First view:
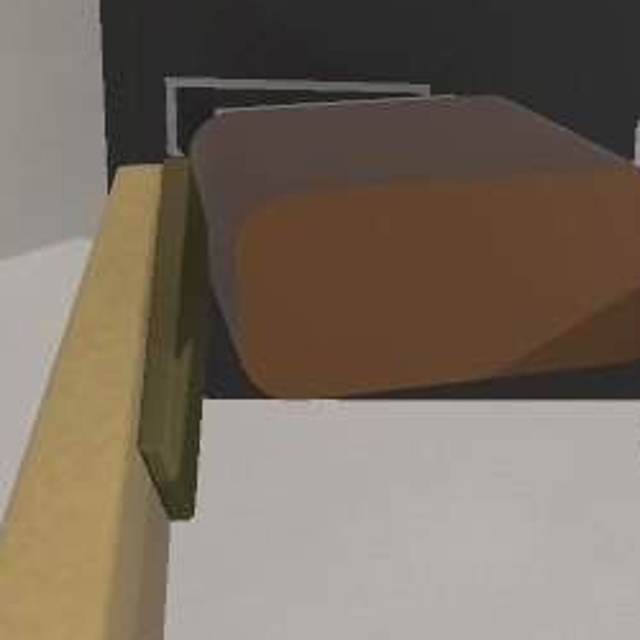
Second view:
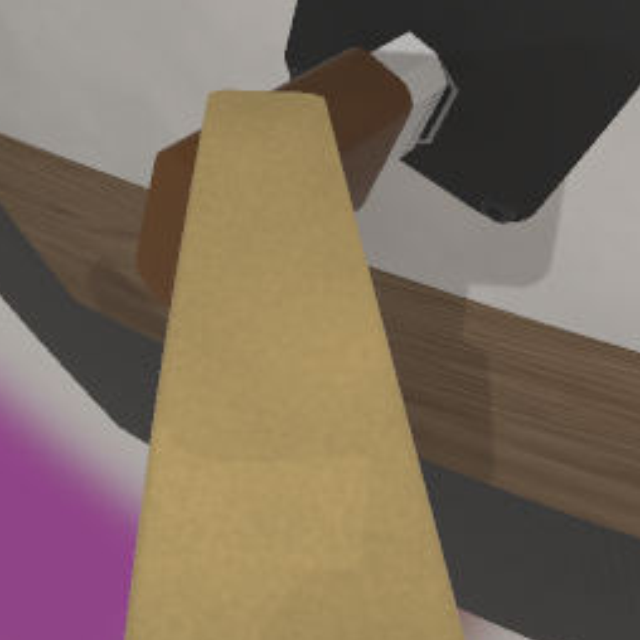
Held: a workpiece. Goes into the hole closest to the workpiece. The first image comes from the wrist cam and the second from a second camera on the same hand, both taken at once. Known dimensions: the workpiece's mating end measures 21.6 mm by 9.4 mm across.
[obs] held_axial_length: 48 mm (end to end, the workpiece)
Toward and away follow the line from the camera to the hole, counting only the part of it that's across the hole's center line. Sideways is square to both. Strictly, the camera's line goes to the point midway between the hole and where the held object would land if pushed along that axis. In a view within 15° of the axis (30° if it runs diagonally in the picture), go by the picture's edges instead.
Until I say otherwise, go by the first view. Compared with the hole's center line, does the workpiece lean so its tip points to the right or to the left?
left

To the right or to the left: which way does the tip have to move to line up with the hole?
left

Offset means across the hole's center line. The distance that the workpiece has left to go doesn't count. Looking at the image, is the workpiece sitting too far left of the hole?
No

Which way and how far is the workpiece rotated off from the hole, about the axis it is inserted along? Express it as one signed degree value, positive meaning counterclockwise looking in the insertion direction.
+2.1°

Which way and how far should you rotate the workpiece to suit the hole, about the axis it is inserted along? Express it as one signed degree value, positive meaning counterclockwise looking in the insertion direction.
-2.1°

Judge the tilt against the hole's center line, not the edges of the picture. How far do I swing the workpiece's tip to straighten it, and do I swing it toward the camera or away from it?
13.8°, toward the camera

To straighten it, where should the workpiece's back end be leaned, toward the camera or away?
It should be leaned away from the camera.
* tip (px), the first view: (338, 152)
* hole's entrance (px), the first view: (299, 140)
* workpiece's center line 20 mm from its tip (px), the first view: (380, 194)
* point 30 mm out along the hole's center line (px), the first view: (270, 285)
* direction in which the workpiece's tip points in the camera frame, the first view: [-0.32, -0.14, 0.94]
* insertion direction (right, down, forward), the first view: [-0.10, -0.35, 0.93]
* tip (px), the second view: (408, 98)
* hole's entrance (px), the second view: (413, 99)
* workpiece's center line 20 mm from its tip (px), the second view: (326, 151)
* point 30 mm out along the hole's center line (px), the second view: (313, 229)
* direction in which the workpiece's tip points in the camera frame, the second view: [0.64, -0.40, 0.65]
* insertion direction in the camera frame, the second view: [0.53, -0.65, 0.54]
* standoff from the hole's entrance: 3.3 mm
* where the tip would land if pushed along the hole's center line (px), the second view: (418, 85)
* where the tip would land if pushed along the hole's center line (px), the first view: (340, 139)

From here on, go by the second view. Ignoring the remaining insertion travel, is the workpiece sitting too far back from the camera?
No.

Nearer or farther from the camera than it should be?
nearer
